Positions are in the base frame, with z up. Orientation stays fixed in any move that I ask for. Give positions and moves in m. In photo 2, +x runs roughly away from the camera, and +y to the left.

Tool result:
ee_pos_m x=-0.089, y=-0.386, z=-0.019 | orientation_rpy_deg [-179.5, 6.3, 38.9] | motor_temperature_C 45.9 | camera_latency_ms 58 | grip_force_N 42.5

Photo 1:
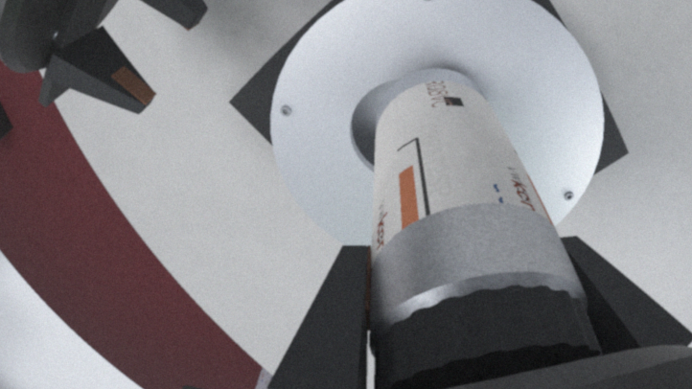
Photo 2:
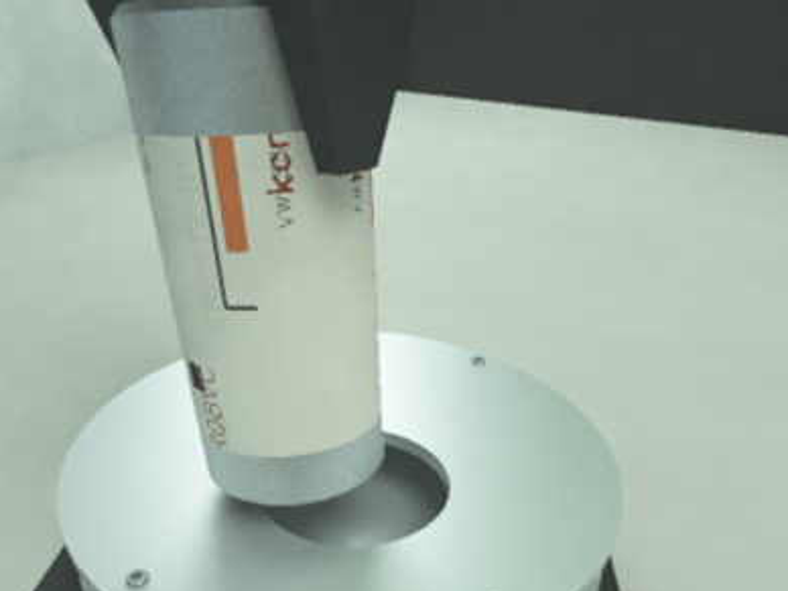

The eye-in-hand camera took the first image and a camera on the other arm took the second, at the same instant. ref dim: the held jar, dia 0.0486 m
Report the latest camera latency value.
58 ms
